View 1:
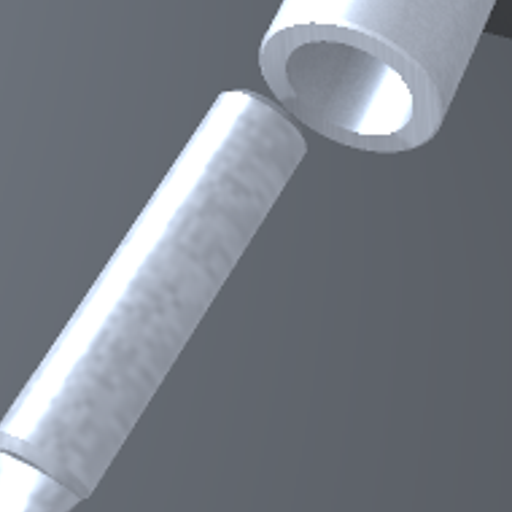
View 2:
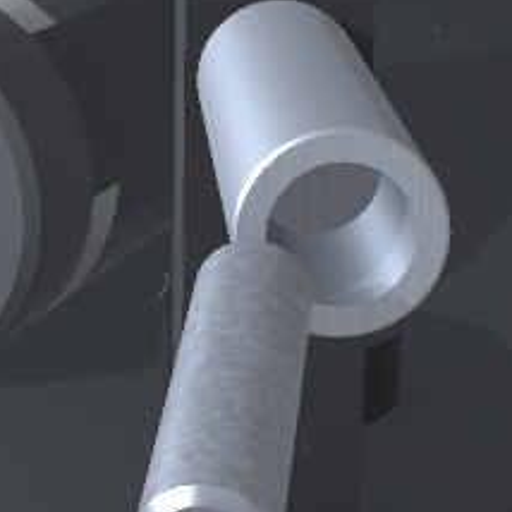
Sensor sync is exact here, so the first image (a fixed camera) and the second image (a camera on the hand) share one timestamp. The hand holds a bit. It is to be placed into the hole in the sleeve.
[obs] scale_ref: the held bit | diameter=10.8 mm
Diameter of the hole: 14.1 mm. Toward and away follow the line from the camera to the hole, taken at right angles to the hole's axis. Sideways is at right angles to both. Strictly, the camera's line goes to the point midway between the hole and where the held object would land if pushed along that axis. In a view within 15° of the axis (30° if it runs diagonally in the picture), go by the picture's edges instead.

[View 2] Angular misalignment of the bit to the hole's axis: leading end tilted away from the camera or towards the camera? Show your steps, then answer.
Leading end at [254, 287]
30 mm back along its center line: [219, 472]
If it were straight, that would be at [286, 417]
The difference has a component of 37.4 px away from the camera
At about 12.16 px/mm, that's 37.4 / 12.16 = 3.1 mm
Its rear end leans asin(3.1 / 30) = 6° that way, so its leading end points towards the camera
Answer: towards
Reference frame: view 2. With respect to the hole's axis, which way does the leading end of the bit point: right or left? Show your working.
Leading end at [254, 287]
30 mm back along its center line: [219, 472]
If it were straight, that would be at [286, 417]
The difference has a component of 80.8 px left
At about 12.97 px/mm, that's 80.8 / 12.97 = 6.2 mm
Its rear end leans asin(6.2 / 30) = 12° that way, so its leading end points right
Answer: right
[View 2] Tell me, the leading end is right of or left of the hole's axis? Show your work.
Leading end at [254, 287], hole at [341, 235]
Gap along the axis ≈ 2.9 mm
Pushed straight in, it lands at [252, 276]
Its miss has a component of 97.6 px left
Scale that way ≈ 10.76 px/mm
Offset = 97.6 / 10.76 = 9.1 mm
Answer: left
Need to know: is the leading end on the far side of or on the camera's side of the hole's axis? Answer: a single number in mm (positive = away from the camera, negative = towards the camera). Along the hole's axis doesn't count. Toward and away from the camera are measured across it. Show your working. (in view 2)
View 2: leading end at [254, 287], hole at [341, 235]
View 1: leading end at [267, 115], hole at [348, 88]
Let g be the gap along the axis, d the offset away from view 2's camera, and s the offset to the right in view 2
s ≈ -9.1 mm
In view 2 it looks 1.5 mm out along the axis: 0.33 g + 0.94 d + 0.07 s = 1.5
In view 1 it looks 6.1 mm out along the axis: 0.83 g + 0.44 d - 0.34 s = 6.1
Solving: g = 3.0 mm, d = 1.2 mm
Answer: 1.2
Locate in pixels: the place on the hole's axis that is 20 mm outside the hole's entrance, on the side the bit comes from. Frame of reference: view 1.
[270, 248]
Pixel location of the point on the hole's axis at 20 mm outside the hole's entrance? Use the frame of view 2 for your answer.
[371, 309]
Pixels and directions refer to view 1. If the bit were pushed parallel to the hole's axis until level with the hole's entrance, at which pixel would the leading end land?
[278, 94]
